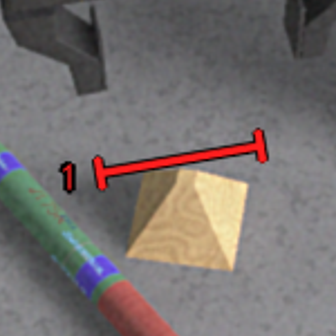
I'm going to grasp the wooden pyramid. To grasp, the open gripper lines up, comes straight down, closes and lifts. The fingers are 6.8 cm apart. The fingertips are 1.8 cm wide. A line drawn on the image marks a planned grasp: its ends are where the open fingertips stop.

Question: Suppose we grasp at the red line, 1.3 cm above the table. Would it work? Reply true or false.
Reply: false
